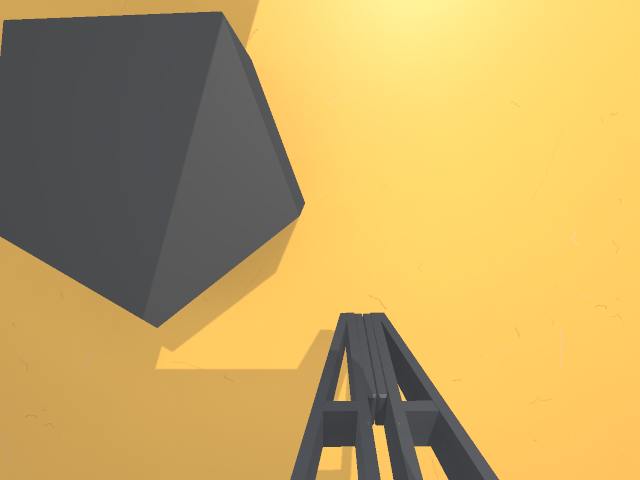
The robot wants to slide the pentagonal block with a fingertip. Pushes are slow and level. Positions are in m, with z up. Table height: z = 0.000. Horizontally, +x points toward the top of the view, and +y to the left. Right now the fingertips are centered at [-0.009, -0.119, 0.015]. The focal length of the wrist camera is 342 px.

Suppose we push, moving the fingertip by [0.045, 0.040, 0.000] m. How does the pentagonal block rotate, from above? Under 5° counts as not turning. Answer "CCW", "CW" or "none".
CCW
